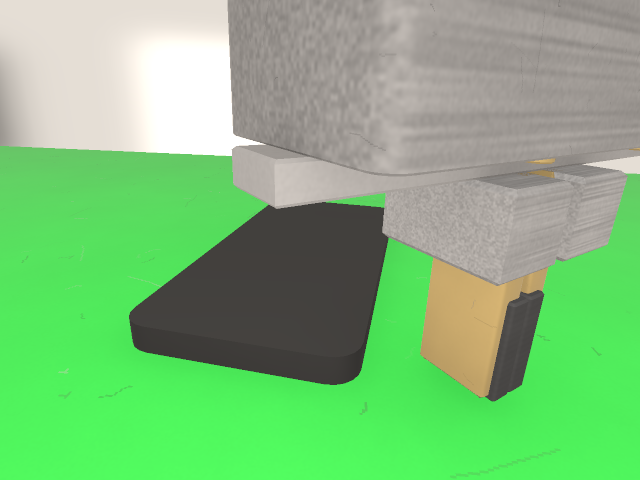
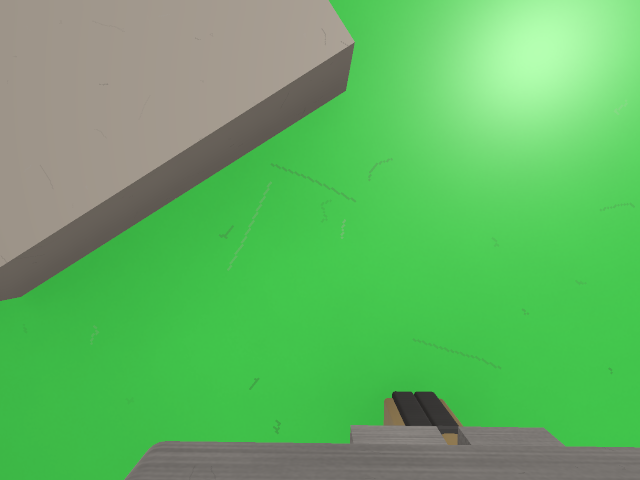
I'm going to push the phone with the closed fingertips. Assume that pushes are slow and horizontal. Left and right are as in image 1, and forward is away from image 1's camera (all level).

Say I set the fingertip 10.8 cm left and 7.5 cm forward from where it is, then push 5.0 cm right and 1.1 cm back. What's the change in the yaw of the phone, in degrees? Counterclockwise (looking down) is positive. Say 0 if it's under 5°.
14
